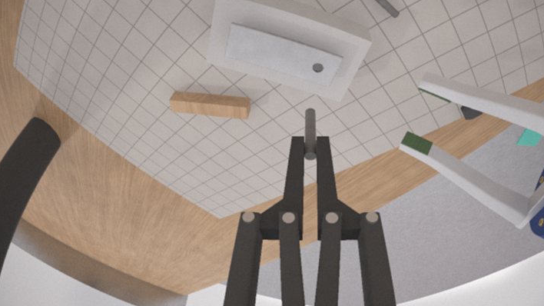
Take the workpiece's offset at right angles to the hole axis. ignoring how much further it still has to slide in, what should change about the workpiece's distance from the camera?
make it closer

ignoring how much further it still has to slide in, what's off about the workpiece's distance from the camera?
it's too far

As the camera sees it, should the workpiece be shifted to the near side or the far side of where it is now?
the near side

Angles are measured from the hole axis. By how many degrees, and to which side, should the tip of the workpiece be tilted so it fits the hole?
3.0° to the right

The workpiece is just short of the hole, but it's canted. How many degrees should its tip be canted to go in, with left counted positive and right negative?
-3.0°

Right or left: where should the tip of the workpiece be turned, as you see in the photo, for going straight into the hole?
right

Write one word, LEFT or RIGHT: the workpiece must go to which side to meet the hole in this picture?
RIGHT
